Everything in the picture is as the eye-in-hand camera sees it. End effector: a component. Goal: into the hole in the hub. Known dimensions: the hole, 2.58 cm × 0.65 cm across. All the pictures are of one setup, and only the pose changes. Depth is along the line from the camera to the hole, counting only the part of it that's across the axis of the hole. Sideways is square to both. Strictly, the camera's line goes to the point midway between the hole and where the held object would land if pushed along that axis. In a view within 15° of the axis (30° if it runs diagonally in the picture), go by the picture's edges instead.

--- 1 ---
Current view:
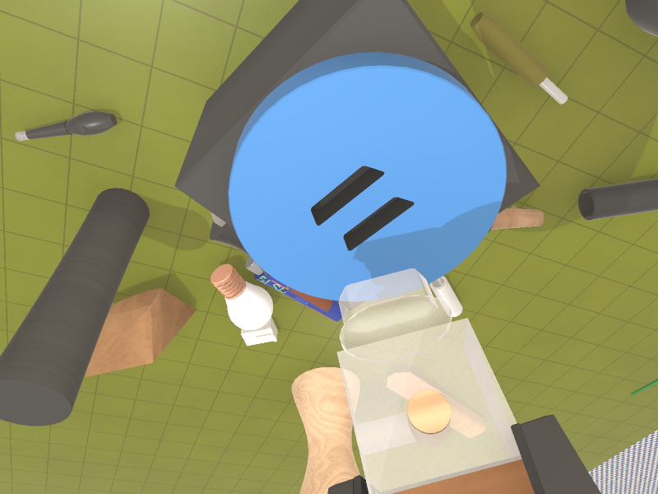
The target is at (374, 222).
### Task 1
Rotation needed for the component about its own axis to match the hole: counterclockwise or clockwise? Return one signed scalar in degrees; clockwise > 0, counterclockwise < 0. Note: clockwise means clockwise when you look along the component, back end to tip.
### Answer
-32
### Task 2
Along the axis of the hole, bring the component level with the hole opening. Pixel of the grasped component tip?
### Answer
(371, 239)

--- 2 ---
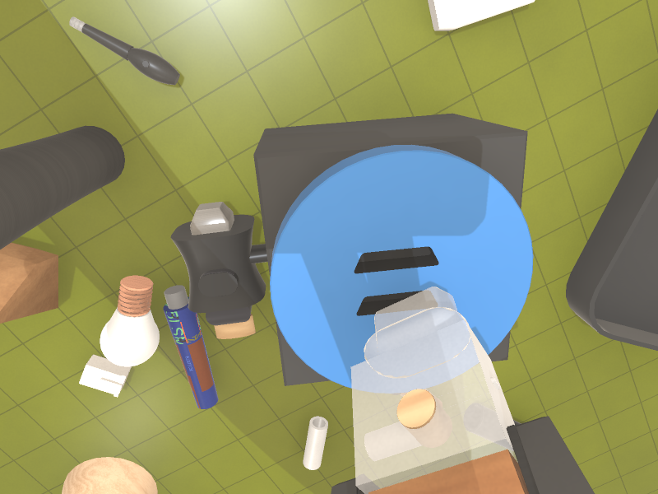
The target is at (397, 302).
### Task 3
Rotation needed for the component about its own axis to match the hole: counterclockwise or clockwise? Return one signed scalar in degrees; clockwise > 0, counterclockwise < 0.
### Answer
29
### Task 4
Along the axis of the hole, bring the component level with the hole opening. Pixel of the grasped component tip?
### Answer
(404, 297)

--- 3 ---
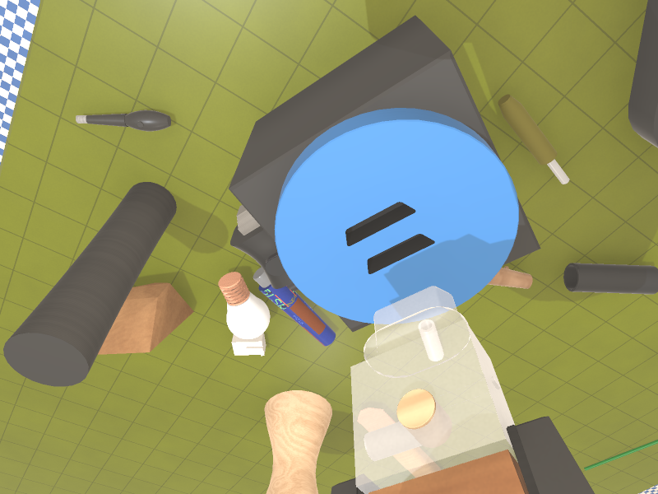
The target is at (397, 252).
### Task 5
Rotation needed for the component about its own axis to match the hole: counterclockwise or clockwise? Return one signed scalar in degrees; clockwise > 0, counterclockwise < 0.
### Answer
0
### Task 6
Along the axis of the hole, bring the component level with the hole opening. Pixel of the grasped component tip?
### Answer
(397, 253)

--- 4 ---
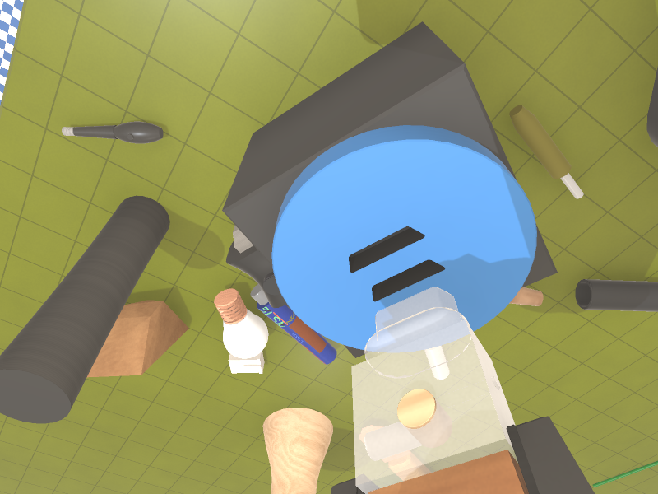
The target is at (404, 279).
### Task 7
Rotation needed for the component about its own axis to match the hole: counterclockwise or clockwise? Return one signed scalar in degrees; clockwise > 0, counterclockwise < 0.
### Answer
0
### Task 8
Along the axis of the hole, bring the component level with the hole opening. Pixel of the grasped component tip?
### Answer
(404, 279)

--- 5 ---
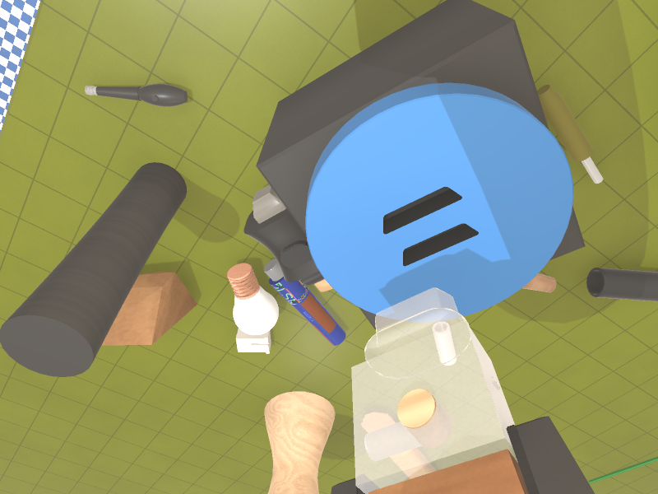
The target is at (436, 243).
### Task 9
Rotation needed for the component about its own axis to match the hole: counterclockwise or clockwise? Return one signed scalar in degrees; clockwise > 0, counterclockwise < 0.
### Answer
3
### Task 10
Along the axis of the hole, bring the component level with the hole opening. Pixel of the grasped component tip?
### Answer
(401, 269)

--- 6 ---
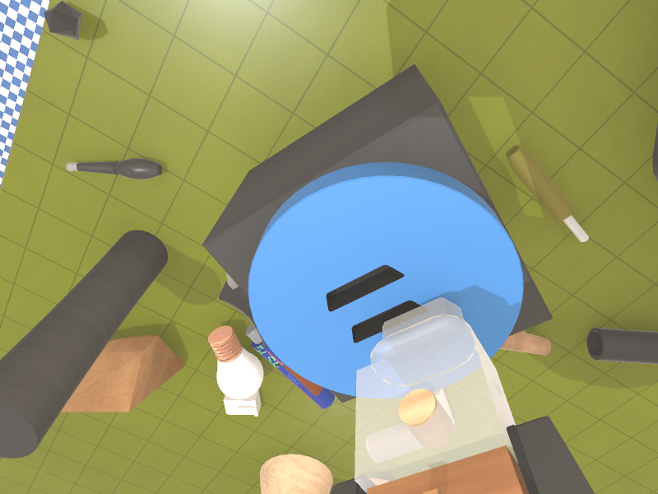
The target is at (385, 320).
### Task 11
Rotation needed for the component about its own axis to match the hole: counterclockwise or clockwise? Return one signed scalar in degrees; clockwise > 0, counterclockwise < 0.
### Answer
-1
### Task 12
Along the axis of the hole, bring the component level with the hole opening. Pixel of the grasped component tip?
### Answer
(416, 316)

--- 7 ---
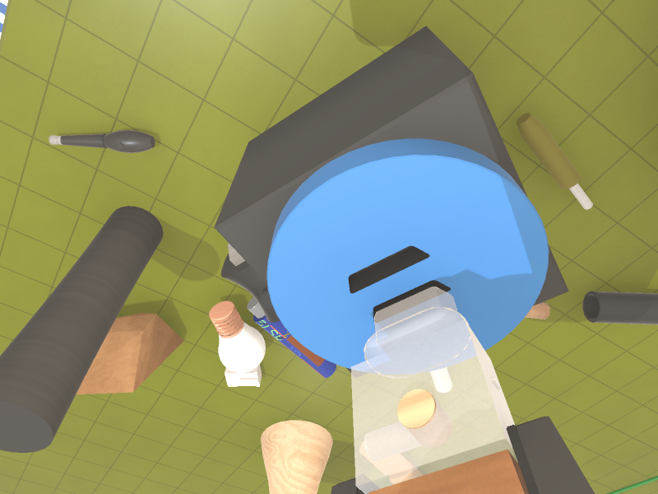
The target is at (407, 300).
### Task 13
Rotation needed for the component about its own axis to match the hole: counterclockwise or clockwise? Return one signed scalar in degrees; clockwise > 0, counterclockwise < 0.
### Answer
0
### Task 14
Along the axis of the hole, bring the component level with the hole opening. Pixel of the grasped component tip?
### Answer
(407, 300)

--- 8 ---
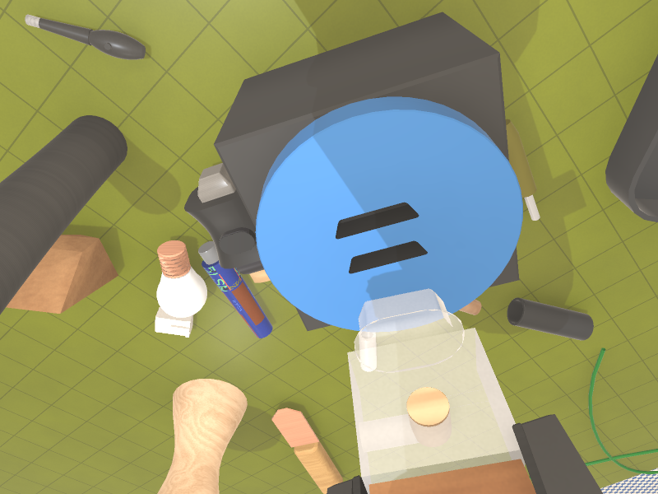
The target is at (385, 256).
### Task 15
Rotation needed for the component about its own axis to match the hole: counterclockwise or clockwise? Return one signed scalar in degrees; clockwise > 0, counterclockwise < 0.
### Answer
-5
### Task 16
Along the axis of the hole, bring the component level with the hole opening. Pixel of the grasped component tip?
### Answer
(391, 269)
